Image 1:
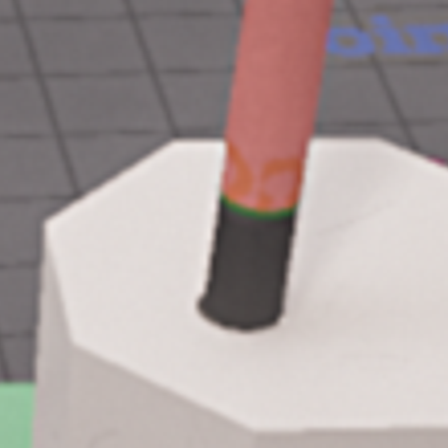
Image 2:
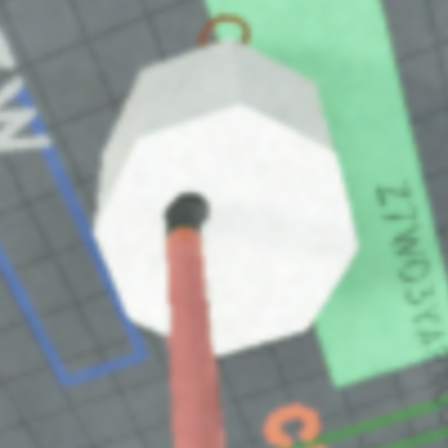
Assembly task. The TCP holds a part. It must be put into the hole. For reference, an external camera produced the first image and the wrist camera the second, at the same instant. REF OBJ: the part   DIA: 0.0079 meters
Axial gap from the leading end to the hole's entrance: 0 mm
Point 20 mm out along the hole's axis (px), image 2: (192, 254)
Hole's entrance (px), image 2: (190, 209)
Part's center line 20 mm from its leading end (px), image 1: (269, 135)
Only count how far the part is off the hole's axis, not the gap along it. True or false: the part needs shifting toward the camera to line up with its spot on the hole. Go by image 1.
False
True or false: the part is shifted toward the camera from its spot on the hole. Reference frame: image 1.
True
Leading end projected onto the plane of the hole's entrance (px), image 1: (241, 319)
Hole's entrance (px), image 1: (240, 308)
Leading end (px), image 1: (241, 316)
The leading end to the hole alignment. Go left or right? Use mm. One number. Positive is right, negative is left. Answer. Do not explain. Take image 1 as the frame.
0
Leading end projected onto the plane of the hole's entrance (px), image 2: (181, 211)
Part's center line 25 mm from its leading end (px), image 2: (186, 274)
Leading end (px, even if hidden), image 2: (181, 212)
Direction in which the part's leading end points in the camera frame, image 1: [-0.10, 0.84, 0.53]
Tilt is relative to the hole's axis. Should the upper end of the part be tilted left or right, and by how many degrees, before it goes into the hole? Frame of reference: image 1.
Left, 3 degrees
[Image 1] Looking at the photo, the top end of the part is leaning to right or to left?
right
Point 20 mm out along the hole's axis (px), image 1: (257, 128)
